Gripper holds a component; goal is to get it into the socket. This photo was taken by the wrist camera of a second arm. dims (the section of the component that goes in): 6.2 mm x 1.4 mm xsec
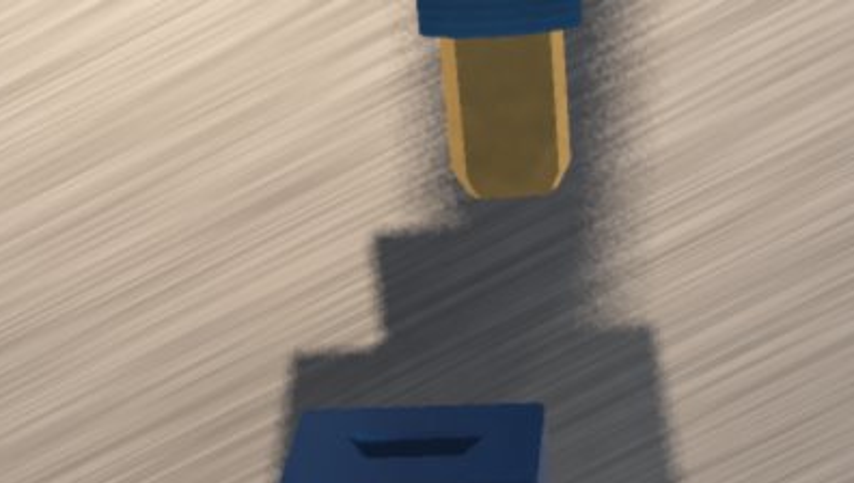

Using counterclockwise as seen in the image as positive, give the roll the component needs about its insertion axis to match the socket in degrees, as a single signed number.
-8
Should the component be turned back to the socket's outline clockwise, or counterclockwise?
clockwise
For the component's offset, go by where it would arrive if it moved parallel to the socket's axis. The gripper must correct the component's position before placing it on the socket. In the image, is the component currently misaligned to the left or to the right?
To the right
